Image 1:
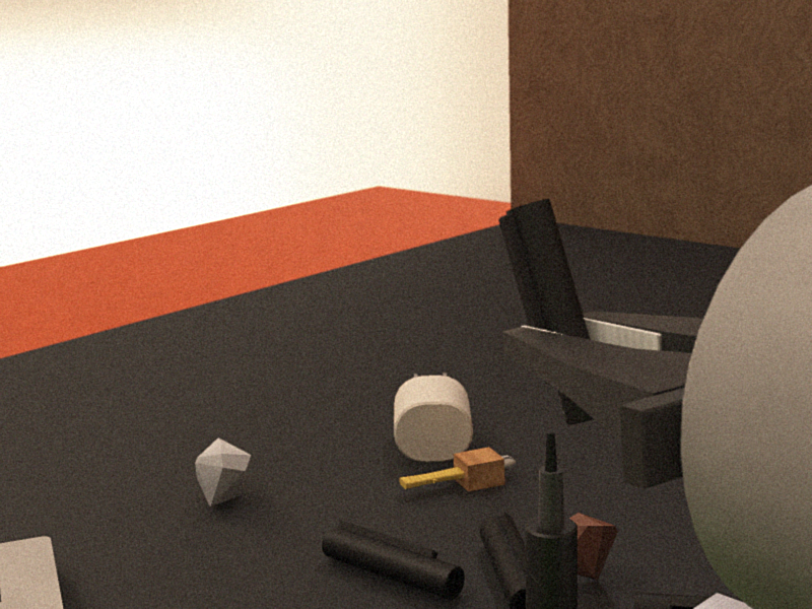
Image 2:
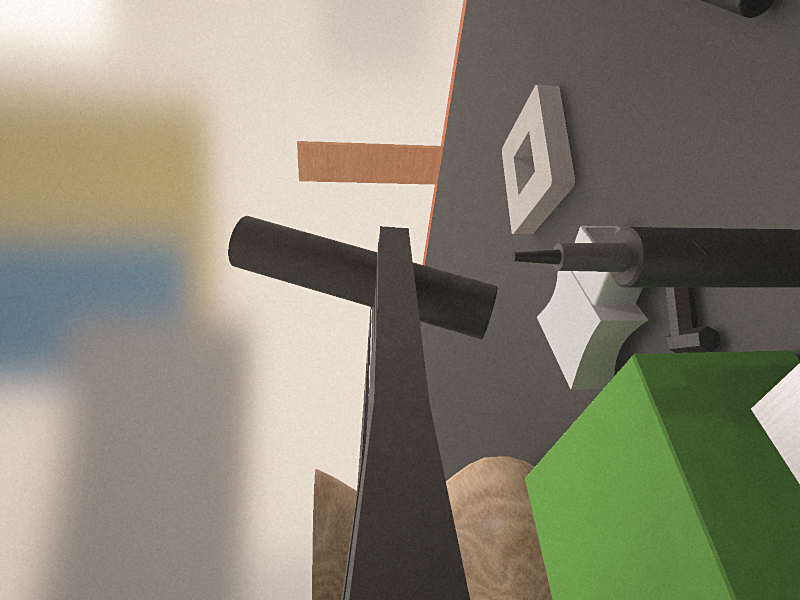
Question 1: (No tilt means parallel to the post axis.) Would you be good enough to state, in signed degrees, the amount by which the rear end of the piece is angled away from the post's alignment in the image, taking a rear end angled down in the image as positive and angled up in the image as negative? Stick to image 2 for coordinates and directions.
-16°
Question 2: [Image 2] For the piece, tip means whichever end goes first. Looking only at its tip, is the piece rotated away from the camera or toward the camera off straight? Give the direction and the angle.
Toward the camera, 15°
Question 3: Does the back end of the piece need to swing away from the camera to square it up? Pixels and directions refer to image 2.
No
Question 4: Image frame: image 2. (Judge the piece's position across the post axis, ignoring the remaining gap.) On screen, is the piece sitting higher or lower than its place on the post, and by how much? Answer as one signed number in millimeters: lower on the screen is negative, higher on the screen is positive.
-11.4 mm
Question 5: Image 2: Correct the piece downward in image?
No
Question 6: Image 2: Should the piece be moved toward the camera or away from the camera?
away from the camera
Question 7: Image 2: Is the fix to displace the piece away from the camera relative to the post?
Yes
